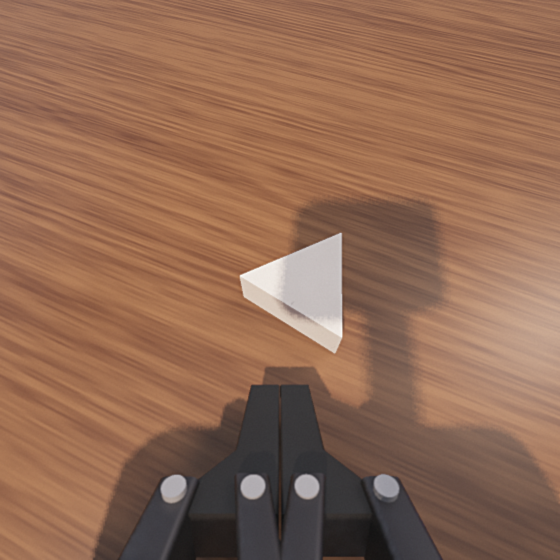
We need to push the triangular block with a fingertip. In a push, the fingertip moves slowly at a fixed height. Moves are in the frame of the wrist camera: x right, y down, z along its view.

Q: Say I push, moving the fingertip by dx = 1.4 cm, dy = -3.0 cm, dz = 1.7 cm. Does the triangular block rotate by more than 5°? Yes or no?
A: Yes

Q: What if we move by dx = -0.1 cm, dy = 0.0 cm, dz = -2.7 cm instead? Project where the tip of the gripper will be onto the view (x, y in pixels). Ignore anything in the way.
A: [274, 449]

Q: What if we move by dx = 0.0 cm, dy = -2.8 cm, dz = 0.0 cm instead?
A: [279, 304]
